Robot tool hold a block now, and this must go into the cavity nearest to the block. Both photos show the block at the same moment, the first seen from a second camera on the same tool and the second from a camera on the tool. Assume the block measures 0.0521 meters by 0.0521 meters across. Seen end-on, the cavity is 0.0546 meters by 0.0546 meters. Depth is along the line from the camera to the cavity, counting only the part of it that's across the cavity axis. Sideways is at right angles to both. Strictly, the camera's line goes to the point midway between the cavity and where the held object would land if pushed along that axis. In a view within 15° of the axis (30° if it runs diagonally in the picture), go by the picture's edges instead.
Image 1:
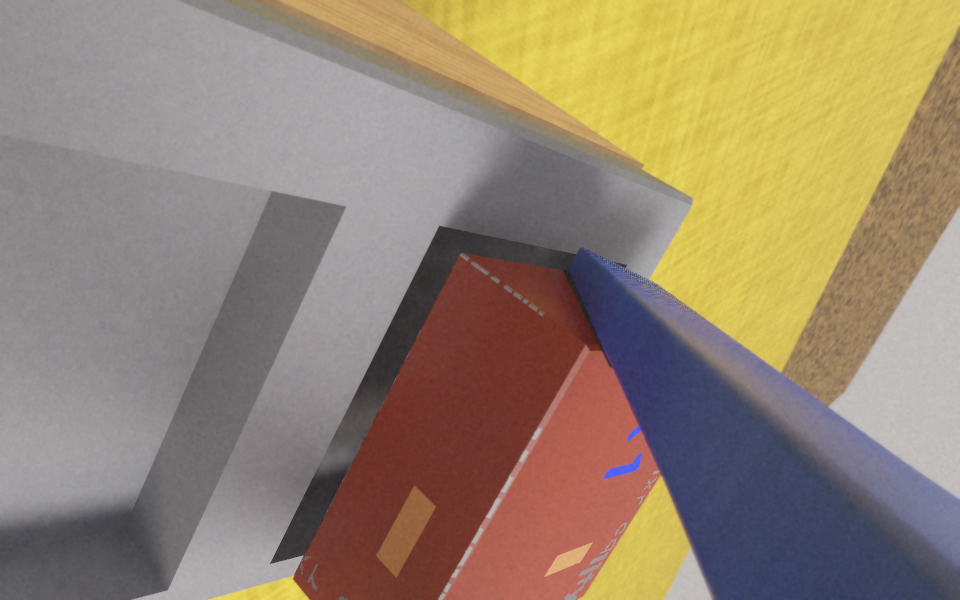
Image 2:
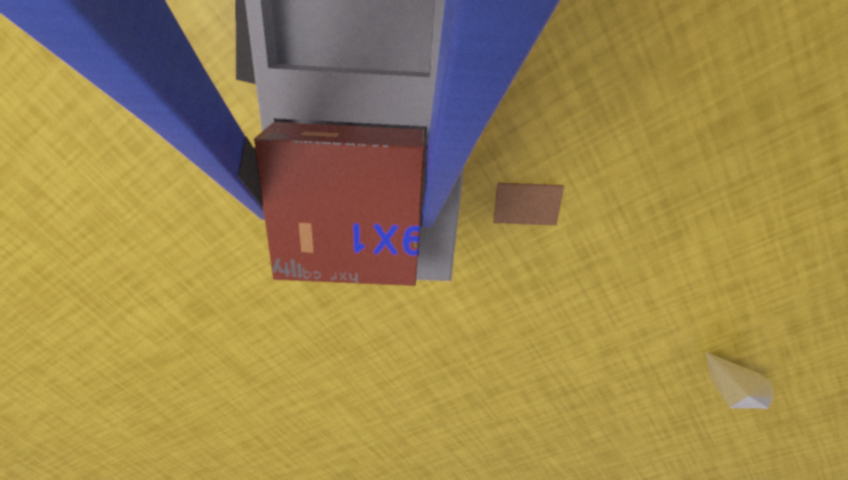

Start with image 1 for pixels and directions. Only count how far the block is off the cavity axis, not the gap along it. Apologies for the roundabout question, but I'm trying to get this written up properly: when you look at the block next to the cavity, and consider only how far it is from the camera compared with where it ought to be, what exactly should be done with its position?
Move it farther from the camera
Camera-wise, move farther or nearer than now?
Farther
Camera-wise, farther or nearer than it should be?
Nearer
